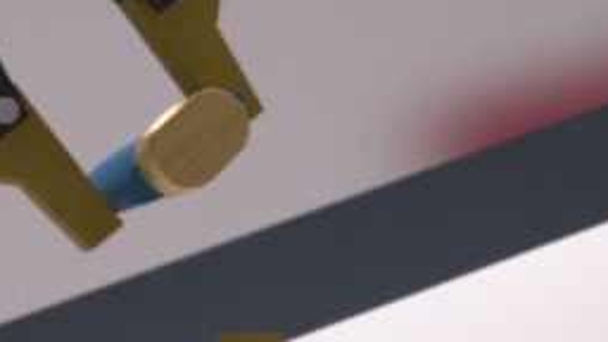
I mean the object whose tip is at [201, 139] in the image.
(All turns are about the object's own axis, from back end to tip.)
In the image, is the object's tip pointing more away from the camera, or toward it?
toward
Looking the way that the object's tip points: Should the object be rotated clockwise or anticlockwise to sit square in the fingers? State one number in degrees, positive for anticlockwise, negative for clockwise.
5
